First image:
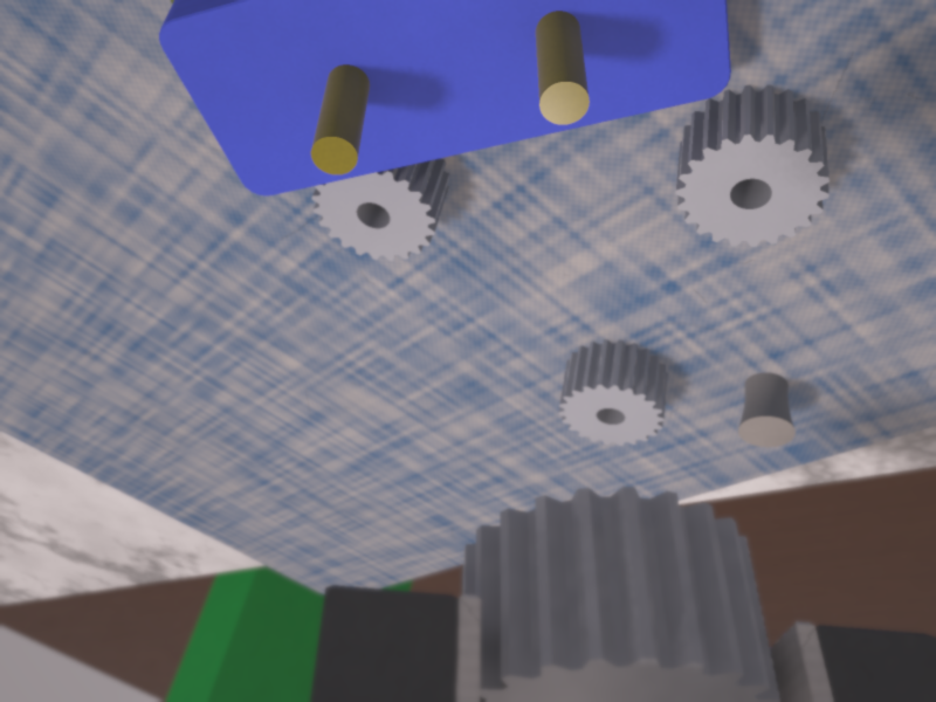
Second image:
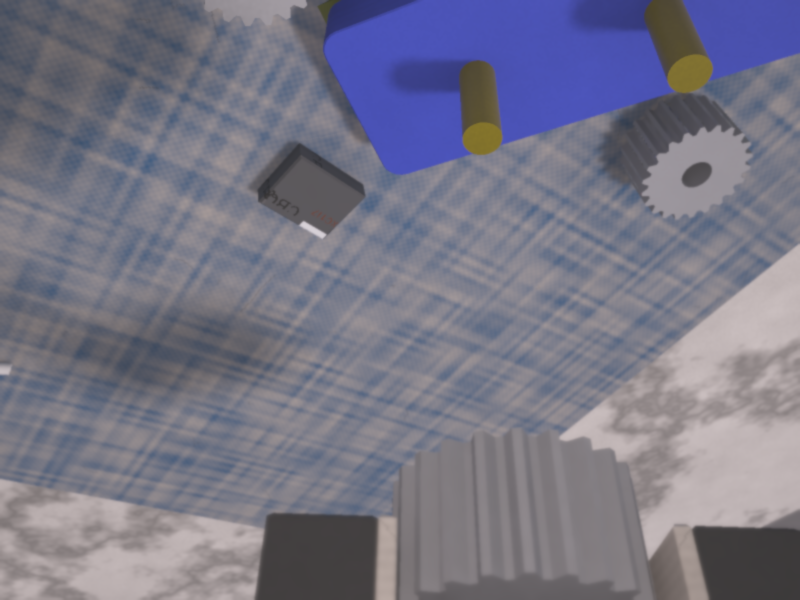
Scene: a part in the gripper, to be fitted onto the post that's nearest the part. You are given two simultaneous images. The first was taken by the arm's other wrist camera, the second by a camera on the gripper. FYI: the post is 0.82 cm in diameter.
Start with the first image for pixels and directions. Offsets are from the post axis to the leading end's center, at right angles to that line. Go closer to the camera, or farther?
Closer.
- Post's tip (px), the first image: [564, 103]
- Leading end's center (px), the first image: [602, 562]
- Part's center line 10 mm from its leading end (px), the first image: [610, 652]
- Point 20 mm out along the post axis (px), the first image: [571, 180]
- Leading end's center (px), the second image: [510, 489]
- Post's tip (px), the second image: [482, 139]
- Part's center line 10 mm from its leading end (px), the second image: [517, 566]
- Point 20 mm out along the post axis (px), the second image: [488, 204]
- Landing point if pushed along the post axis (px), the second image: [479, 120]
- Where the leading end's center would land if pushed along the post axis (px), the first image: [564, 127]
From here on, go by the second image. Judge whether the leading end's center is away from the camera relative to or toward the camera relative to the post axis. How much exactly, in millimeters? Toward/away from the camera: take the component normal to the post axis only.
Toward, 4.7 mm
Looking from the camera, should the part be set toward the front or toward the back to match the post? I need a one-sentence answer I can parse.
It should be set toward the back.
